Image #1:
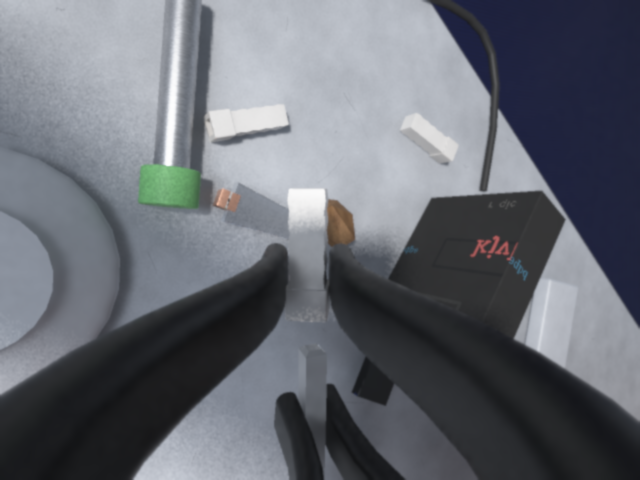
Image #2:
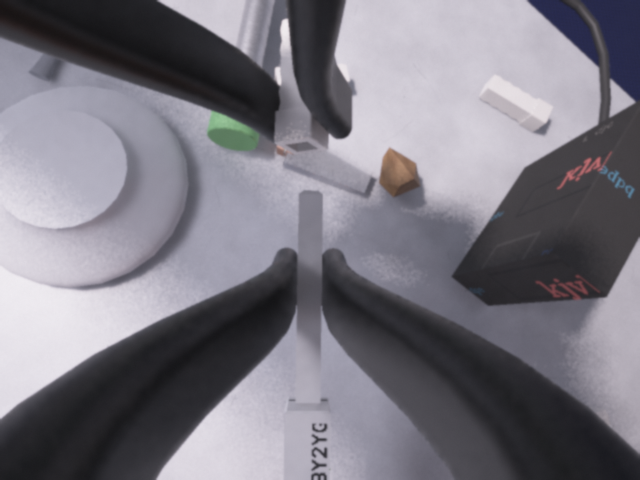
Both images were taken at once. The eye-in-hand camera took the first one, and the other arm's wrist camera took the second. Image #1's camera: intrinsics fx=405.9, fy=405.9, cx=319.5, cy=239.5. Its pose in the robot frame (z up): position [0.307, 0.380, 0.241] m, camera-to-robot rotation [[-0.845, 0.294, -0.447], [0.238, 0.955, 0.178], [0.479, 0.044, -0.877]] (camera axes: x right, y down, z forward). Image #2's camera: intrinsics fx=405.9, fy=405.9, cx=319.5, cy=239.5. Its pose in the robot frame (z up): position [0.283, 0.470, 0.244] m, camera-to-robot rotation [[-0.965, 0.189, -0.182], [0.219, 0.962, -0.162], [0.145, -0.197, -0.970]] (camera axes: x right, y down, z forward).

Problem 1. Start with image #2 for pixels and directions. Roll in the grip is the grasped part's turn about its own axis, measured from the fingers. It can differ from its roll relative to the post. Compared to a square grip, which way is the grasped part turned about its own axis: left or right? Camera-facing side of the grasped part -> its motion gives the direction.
Left
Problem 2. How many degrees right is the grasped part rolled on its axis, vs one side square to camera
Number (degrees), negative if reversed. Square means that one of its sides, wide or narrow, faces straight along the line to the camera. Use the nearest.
-29
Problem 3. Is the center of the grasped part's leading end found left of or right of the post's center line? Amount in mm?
Left, 2.9 mm
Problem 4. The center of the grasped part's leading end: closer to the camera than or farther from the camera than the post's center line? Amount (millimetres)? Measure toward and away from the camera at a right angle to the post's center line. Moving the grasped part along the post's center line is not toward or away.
Closer, 3.1 mm
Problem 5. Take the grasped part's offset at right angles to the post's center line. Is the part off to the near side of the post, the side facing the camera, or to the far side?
near
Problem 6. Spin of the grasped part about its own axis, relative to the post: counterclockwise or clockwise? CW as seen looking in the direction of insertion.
Clockwise
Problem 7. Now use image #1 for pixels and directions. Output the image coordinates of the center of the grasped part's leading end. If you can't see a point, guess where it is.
[308, 314]
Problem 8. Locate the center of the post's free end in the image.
[312, 347]
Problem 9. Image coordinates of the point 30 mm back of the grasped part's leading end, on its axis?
[308, 216]
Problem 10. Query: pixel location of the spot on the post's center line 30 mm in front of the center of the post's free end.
[313, 256]
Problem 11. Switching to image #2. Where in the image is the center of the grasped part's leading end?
[302, 146]
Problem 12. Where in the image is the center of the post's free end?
[310, 191]
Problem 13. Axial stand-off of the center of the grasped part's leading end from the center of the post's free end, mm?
12.8 mm
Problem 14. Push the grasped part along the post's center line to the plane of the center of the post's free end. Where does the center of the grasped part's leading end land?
[301, 189]
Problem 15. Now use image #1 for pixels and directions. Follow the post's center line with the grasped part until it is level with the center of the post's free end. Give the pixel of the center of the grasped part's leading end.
[307, 353]
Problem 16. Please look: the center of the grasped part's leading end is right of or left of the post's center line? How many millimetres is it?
Left, 1.5 mm
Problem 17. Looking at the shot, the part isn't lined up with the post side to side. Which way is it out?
Left
